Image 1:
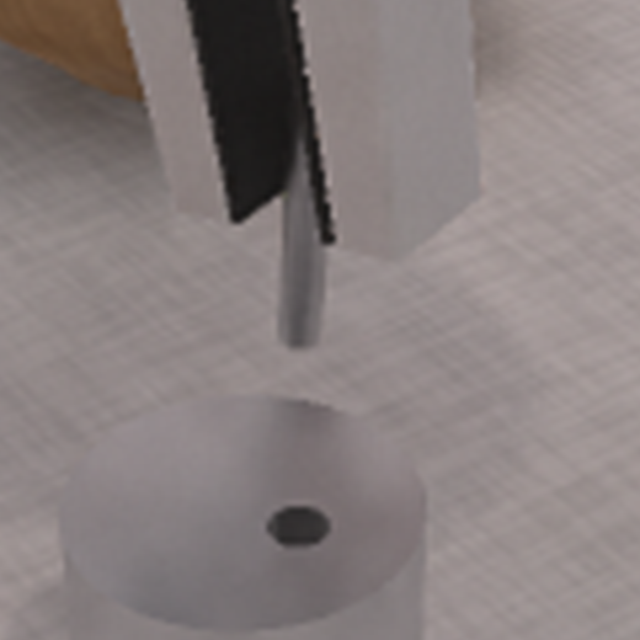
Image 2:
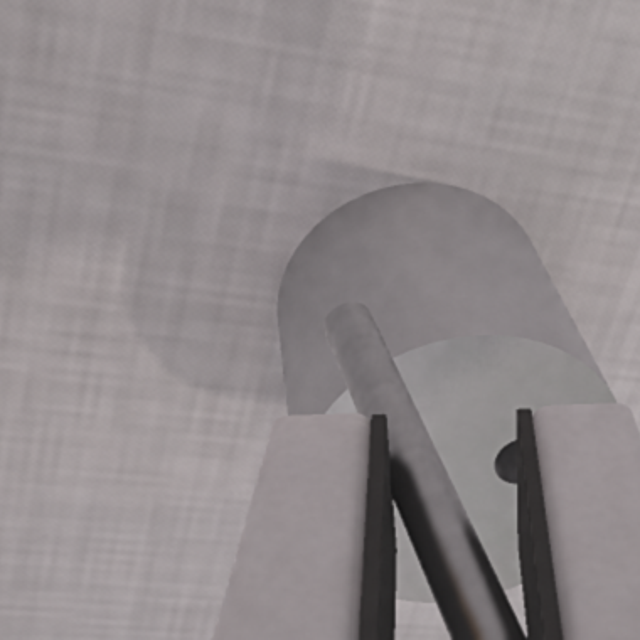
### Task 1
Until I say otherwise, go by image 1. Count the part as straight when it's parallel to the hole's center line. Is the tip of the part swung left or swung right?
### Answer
It's swung left.
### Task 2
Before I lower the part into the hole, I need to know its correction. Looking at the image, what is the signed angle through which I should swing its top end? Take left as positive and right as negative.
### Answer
4°
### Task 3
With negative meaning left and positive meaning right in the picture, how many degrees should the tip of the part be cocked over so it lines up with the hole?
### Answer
4°
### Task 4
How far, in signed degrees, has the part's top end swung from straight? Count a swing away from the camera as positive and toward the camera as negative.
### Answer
-9°
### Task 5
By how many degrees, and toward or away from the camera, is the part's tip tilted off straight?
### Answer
9 degrees, away from the camera.
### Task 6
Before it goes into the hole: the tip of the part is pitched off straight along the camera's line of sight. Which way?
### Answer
Away from the lens
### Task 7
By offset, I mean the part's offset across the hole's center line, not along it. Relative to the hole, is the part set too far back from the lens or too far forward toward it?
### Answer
Too far back from the lens, 25.5 mm.
